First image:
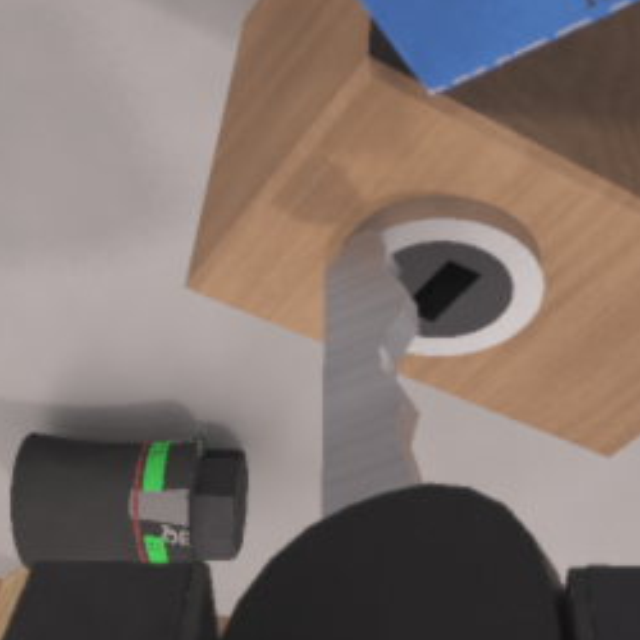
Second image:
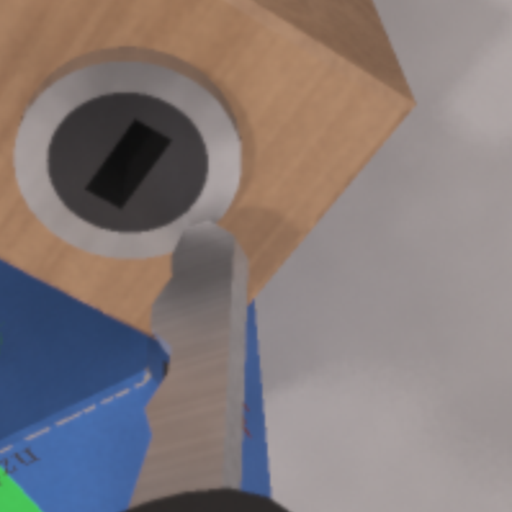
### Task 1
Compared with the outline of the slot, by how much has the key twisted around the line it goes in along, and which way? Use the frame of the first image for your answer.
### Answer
Clockwise, 31.7°.
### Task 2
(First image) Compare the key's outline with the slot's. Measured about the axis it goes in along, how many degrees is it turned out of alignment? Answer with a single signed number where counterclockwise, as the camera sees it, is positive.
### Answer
-31.7 degrees
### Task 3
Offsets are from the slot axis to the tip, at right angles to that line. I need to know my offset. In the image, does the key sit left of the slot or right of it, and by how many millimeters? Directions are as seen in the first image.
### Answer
Left of it, 6.2 mm
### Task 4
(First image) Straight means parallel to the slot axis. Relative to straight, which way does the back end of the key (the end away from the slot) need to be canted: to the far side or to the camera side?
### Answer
Far side
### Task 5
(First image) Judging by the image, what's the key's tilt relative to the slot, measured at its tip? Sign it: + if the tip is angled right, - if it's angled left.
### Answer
-3.7°
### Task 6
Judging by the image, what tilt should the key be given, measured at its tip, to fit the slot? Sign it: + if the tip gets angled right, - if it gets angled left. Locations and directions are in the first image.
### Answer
3.7°
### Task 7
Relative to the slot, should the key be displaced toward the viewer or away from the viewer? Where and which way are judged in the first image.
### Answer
Away from the viewer
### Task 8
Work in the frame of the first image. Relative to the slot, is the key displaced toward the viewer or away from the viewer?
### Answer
Toward the viewer
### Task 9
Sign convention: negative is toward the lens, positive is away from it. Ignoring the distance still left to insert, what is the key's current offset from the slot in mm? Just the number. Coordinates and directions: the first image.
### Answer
-6.4
